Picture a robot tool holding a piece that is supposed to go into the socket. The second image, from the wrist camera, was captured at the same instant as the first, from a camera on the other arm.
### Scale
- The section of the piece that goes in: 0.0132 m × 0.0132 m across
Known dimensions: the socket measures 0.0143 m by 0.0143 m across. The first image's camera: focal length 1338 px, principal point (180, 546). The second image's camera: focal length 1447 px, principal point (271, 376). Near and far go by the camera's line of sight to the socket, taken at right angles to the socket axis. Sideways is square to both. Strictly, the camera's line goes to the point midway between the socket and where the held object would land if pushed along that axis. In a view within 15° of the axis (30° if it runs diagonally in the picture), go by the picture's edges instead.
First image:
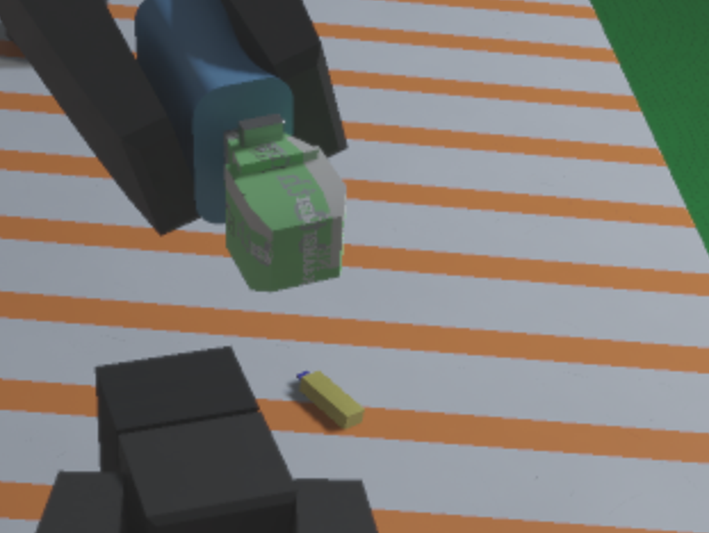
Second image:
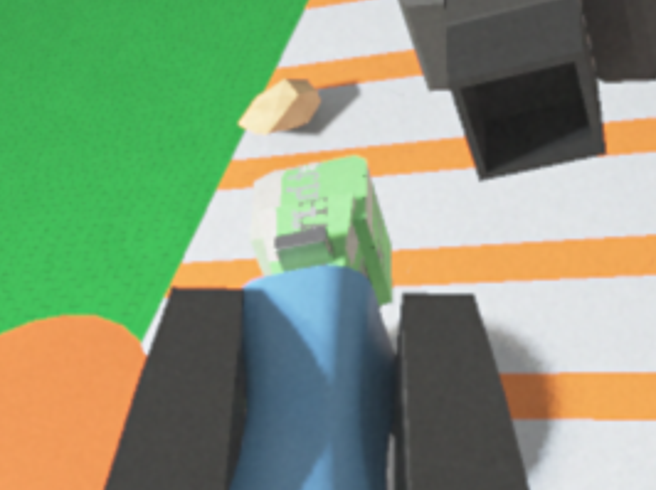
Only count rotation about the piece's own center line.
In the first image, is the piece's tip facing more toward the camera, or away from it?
Toward
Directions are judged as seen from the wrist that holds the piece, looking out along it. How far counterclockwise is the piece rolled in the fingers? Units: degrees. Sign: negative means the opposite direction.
16
